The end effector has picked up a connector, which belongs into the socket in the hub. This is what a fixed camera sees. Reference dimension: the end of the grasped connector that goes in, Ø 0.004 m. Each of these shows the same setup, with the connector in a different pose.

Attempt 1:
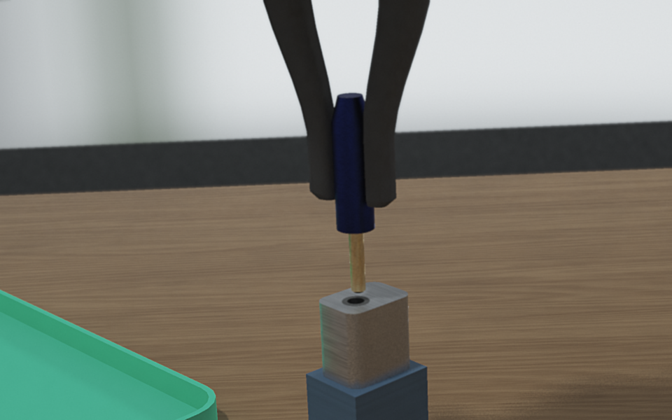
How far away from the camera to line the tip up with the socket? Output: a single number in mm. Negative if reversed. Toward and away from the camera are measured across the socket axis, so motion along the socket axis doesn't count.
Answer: -1

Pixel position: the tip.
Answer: (358,291)

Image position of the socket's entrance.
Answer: (355,301)

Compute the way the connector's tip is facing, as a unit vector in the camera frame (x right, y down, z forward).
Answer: [0.05, 0.95, 0.30]

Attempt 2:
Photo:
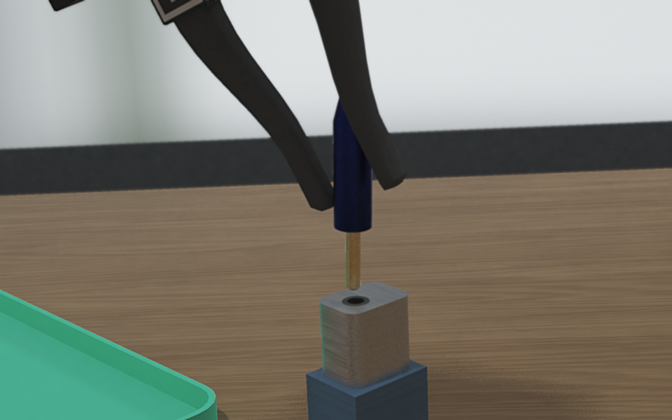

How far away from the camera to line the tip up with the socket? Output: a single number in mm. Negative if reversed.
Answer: -3

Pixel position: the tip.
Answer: (353,288)

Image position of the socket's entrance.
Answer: (355,301)

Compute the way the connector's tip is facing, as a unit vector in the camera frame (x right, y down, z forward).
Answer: [0.01, 0.94, 0.34]

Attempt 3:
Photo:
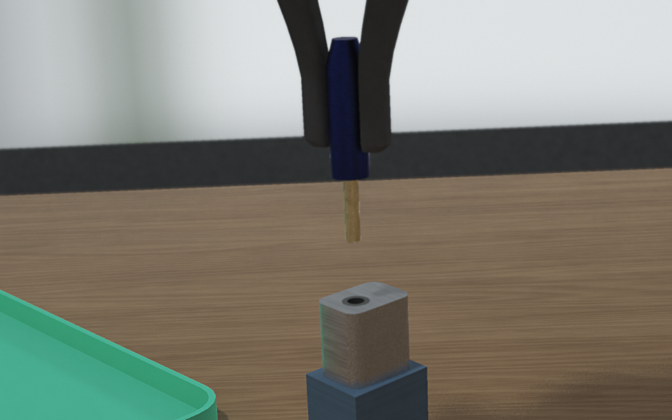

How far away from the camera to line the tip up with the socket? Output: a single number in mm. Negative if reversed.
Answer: 0

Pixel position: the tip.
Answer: (353,241)

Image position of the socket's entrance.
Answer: (355,301)

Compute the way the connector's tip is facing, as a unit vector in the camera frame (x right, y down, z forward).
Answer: [0.04, 0.96, 0.28]

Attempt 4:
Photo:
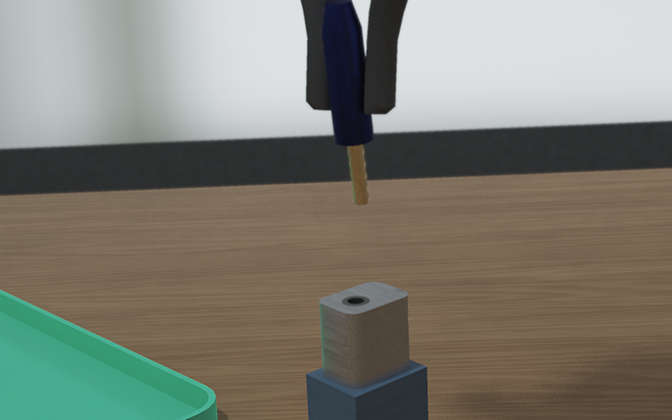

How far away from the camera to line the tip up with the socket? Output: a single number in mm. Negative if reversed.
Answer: 1

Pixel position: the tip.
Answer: (361,203)

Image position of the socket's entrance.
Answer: (355,301)

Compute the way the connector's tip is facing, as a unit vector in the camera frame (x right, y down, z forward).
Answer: [0.12, 0.91, 0.40]

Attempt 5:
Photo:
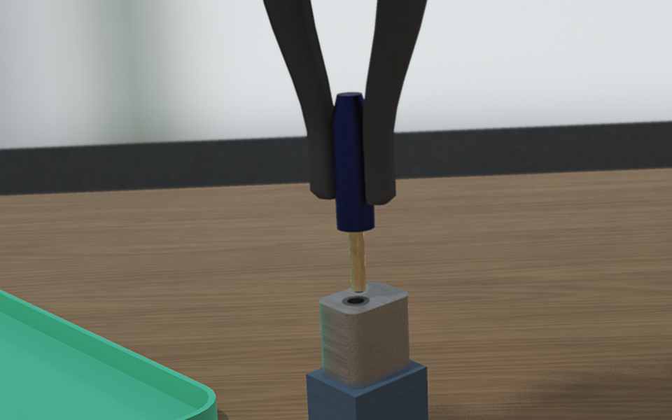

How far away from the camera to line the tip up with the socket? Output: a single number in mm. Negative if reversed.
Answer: -2

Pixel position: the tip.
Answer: (359,291)

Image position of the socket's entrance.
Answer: (355,301)

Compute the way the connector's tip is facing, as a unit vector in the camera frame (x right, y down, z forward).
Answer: [0.05, 0.96, 0.26]
